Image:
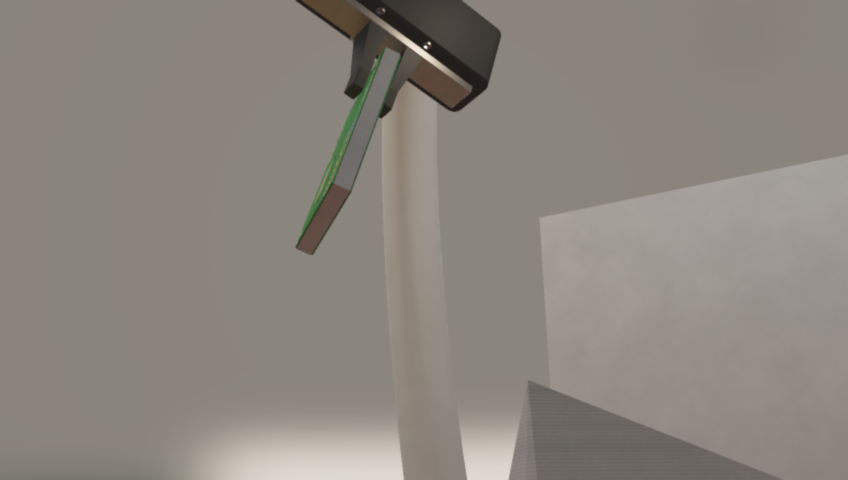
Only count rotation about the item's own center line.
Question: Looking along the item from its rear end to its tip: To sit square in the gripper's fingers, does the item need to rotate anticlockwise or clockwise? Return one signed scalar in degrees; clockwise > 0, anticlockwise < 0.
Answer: -13
